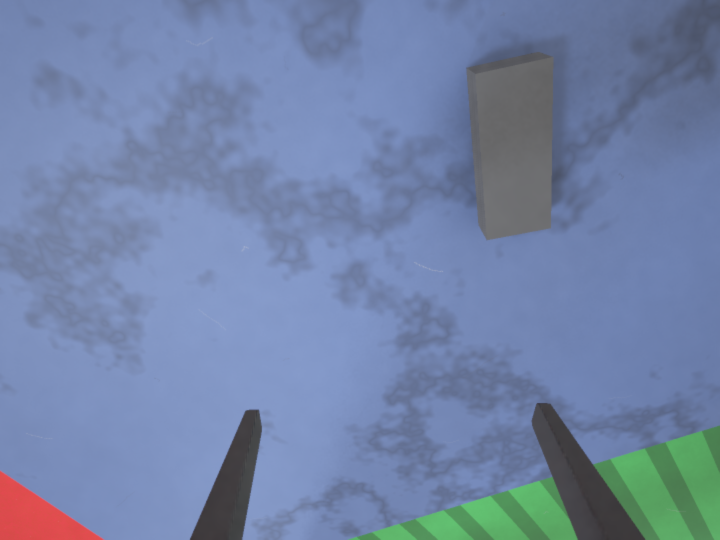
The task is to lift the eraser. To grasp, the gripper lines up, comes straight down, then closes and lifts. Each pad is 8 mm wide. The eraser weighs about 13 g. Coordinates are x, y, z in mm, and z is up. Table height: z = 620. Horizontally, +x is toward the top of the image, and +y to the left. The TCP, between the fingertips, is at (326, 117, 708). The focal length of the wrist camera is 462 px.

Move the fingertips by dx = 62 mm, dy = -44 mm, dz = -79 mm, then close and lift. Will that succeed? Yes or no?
Yes

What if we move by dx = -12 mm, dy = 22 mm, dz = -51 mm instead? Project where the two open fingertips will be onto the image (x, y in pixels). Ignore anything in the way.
(222, 322) and (410, 319)

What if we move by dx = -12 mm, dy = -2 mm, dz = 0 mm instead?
(272, 451) and (530, 445)
